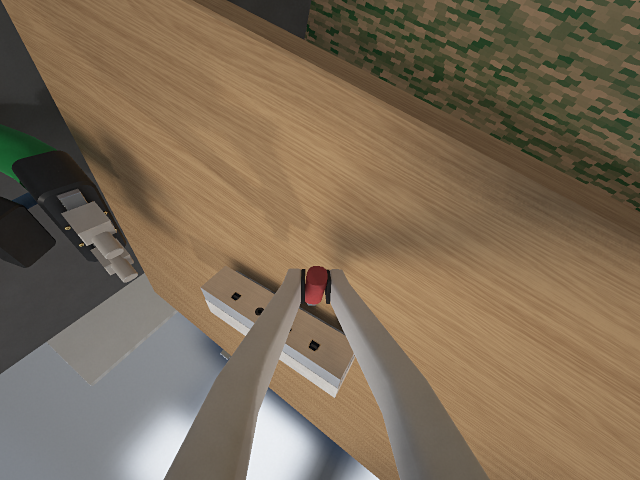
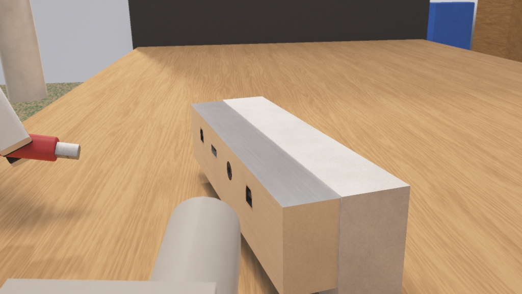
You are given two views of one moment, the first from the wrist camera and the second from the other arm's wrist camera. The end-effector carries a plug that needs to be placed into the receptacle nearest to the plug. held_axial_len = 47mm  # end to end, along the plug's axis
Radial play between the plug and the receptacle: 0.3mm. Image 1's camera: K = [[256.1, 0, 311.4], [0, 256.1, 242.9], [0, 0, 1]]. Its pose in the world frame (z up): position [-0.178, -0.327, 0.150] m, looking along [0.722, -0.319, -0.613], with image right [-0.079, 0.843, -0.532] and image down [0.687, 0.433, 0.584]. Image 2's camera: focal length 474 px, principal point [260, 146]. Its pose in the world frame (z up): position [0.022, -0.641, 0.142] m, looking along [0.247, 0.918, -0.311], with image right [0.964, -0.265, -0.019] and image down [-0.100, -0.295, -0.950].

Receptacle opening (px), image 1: [313, 345]
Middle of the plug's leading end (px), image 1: [311, 300]
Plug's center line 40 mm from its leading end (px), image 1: [316, 279]
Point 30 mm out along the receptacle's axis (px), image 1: [315, 330]
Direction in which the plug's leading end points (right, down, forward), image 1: [-0.07, 0.51, 0.86]
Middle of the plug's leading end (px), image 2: [79, 151]
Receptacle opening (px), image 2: [201, 135]
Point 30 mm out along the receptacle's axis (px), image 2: [152, 140]
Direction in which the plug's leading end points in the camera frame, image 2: [0.97, 0.12, 0.19]
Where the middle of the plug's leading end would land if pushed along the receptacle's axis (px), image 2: [203, 137]
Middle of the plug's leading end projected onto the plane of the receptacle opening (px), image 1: [309, 342]
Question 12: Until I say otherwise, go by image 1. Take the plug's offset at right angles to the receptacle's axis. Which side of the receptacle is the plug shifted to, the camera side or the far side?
The far side, 2.6 mm.
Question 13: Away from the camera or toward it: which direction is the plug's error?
Away from the camera.
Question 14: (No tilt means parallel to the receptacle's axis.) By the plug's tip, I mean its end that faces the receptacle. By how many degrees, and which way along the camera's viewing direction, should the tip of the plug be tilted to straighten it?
14° toward the camera
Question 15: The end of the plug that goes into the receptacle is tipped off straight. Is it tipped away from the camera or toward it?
away
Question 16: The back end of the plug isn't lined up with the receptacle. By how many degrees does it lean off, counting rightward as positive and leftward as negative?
+3°
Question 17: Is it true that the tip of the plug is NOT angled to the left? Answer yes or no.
no
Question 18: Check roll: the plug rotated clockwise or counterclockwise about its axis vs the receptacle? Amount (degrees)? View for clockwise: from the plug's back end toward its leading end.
Counterclockwise, 32°
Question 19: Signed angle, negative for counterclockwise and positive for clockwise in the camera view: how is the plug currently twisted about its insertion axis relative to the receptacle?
-32°
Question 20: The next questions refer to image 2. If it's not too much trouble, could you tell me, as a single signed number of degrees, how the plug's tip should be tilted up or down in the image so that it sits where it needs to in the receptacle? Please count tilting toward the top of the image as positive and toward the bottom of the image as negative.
+13°
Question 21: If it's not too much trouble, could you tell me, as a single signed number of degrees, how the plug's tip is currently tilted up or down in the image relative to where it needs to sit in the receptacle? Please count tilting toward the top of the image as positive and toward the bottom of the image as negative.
-13°
